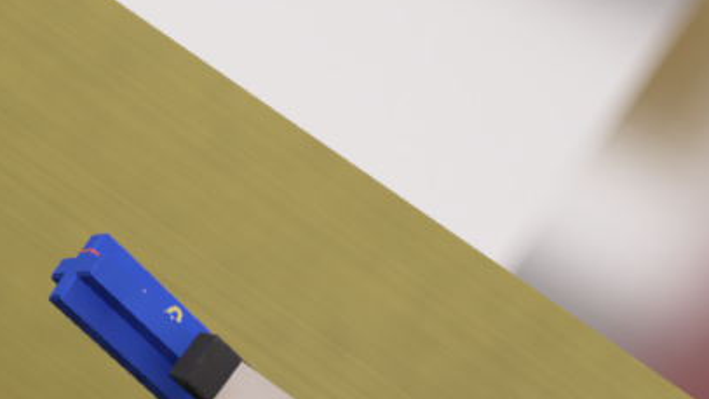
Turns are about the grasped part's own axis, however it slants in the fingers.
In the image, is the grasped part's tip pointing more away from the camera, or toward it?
Toward
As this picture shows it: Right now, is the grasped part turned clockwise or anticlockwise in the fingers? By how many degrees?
8.1° anticlockwise
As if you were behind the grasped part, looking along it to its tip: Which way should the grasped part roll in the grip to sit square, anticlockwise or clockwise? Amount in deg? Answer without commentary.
8.1° anticlockwise
